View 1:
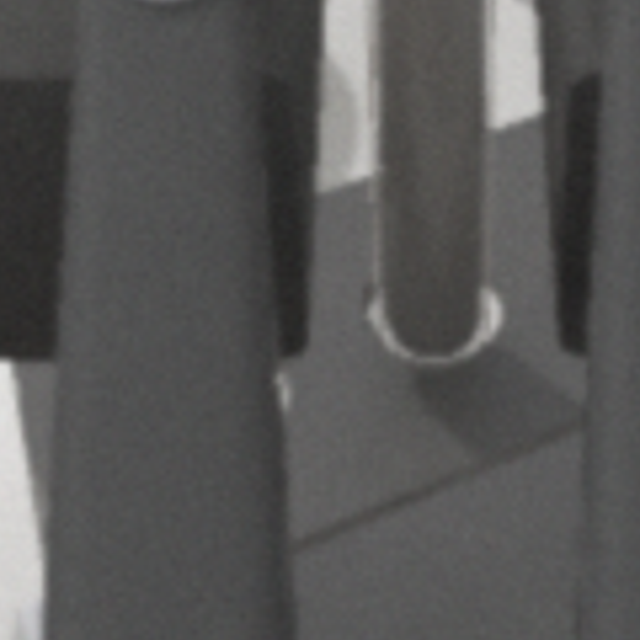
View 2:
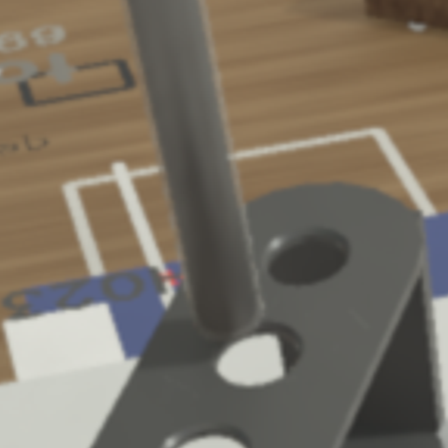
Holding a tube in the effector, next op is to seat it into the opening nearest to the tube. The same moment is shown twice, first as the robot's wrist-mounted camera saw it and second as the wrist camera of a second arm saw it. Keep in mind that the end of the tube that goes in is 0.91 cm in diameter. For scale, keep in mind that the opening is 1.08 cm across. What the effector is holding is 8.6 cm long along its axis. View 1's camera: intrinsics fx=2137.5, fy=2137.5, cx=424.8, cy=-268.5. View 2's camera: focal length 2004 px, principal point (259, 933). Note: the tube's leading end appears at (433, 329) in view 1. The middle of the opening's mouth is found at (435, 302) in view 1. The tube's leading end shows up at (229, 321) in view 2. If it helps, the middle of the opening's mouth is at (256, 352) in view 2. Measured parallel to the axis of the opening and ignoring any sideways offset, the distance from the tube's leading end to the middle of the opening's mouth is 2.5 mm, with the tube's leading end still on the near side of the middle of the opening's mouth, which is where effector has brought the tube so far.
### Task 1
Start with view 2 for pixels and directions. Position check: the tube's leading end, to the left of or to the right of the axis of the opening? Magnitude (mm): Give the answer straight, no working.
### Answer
3 mm left
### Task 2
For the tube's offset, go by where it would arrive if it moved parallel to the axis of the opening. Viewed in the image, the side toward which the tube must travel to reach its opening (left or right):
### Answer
Right
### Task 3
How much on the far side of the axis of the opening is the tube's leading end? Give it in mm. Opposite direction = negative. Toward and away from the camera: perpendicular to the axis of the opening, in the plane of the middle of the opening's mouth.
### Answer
4
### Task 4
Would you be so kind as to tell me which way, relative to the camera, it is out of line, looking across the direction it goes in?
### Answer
Away from the camera
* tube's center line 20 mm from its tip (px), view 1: (431, 154)
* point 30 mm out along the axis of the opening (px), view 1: (437, 32)
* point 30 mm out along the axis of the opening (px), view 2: (215, 144)
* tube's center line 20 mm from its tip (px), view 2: (200, 183)
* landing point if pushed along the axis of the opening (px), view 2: (232, 337)
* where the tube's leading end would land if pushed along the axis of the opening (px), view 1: (433, 350)
